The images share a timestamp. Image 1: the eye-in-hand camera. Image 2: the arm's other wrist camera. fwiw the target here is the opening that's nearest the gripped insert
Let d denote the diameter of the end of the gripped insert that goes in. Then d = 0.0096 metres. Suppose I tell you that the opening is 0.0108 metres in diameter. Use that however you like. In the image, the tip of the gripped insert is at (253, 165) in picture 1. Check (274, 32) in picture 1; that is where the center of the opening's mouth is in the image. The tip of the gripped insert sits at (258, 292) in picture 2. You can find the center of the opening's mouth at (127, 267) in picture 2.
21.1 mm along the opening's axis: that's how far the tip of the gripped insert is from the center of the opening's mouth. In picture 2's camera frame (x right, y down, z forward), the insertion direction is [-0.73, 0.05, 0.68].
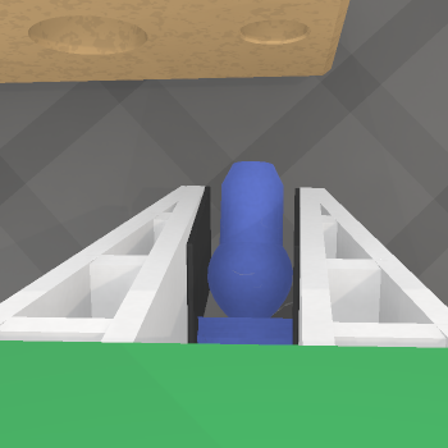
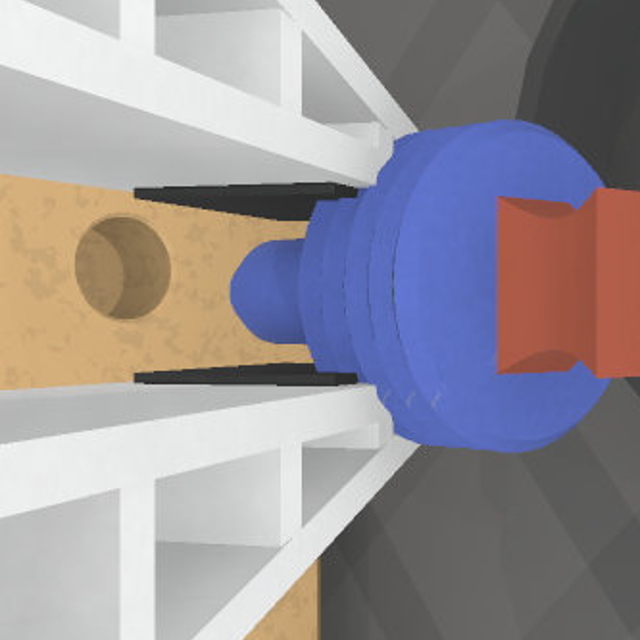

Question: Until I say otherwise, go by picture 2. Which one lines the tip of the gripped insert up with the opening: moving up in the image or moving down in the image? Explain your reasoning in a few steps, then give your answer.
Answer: Tip at (258, 292), opening at (127, 267)
Gap along the axis ≈ 21.1 mm
Pushed straight in, it lands at (142, 306)
Its miss has a component of 40.0 px down in the image
Scale that way ≈ 9.56 px/mm
Offset = 40.0 / 9.56 = 4.2 mm
So: Up
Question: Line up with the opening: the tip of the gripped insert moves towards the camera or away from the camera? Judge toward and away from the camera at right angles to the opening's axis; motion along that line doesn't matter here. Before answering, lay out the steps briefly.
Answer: Picture 2: tip at (258, 292), opening at (127, 267)
Picture 1: tip at (253, 165), opening at (274, 32)
Let g be the gap along the axis, d the offset away from picture 2's camera, and s the offset downward in picture 2
s ≈ 4.2 mm
In picture 2 it looks 11.2 mm out along the axis: 0.49 g + 0.87 d - 0.03 s = 11.2
In picture 1 it looks 20.4 mm out along the axis: 0.94 g + 0.33 d + 0.05 s = 20.4
Solving: g = 21.1 mm, d = 1.1 mm
So: Towards
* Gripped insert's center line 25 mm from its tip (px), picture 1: (248, 328)
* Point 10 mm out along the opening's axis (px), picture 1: (276, 92)
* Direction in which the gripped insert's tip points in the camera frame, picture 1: [0.02, -0.98, 0.21]
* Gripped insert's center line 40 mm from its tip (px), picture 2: (573, 285)
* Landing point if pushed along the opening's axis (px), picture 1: (249, 36)
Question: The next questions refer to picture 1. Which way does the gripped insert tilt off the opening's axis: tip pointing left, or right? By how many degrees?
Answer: Right, 3 degrees
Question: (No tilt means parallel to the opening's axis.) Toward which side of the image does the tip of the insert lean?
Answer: Right
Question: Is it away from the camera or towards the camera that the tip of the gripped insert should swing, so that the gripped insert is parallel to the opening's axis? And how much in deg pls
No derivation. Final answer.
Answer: 0 degrees
